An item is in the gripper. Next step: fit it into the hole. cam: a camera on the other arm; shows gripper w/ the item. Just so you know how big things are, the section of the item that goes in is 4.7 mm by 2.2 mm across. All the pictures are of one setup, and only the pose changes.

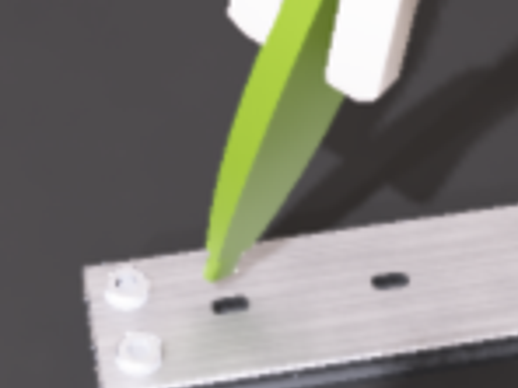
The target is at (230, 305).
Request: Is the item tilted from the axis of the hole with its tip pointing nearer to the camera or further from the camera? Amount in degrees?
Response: 2° nearer

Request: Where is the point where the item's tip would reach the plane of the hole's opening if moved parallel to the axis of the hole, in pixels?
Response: (217, 290)

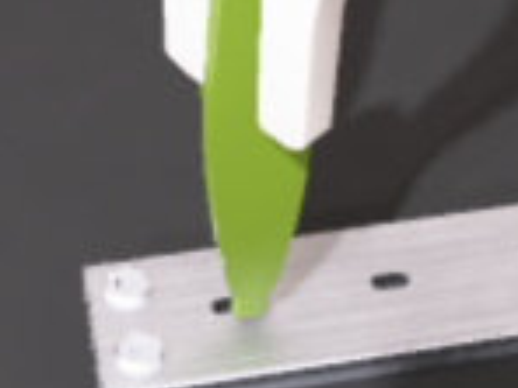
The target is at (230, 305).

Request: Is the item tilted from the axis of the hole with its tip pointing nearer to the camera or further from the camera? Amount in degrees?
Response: 0°

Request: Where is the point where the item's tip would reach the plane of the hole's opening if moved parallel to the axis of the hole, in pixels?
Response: (248, 319)

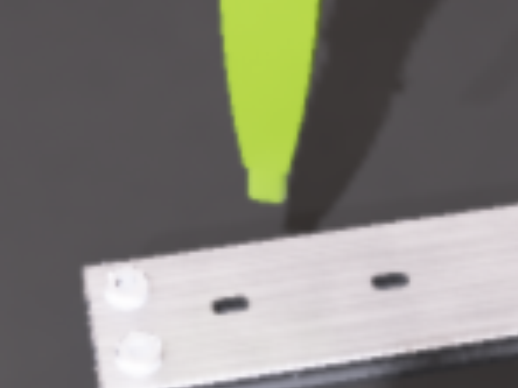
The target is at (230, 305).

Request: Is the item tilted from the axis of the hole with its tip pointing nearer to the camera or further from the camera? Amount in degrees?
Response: 10° nearer

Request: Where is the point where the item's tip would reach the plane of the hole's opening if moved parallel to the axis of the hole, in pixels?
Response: (263, 262)

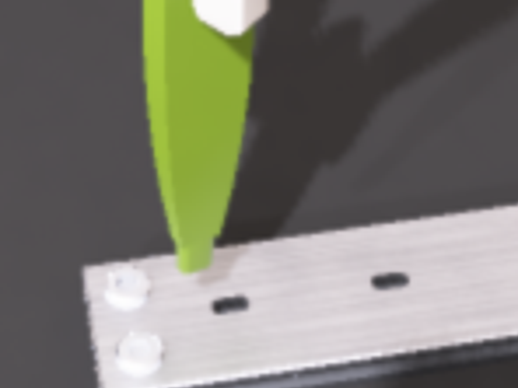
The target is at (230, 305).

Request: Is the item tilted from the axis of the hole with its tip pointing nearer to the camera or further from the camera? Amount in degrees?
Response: 10° nearer

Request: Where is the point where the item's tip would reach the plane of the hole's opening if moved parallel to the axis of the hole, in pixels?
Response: (196, 306)

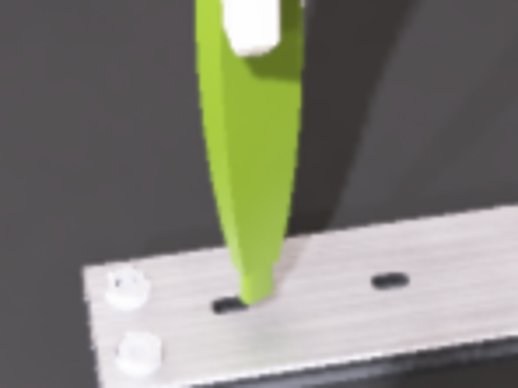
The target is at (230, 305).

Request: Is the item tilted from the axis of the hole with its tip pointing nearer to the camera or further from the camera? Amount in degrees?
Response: 16° nearer

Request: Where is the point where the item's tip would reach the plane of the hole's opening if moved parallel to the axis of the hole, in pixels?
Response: (256, 310)

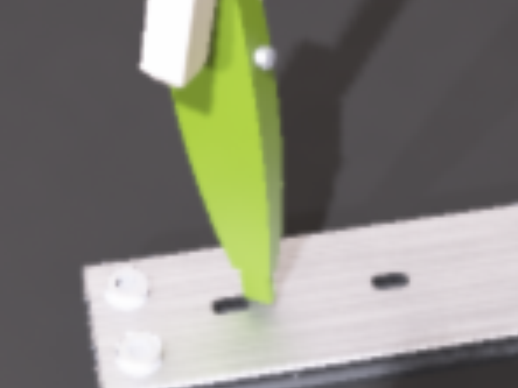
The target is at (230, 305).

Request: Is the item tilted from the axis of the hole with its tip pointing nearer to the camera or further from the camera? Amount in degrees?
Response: 9° nearer

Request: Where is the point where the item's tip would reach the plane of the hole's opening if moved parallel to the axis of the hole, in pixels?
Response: (259, 301)

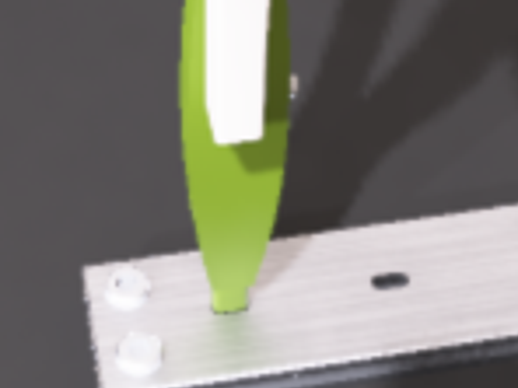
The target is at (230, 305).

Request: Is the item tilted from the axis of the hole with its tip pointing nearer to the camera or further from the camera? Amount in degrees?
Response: 0°

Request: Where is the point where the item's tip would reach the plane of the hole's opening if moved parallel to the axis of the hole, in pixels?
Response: (230, 305)

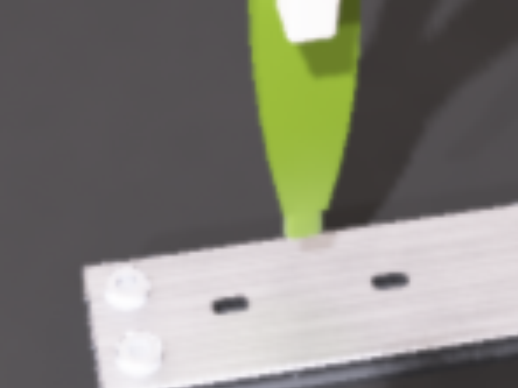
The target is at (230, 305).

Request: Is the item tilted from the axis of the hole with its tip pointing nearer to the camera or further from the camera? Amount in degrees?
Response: 1° nearer

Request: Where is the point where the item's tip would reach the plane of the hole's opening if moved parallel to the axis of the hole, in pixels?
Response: (299, 273)
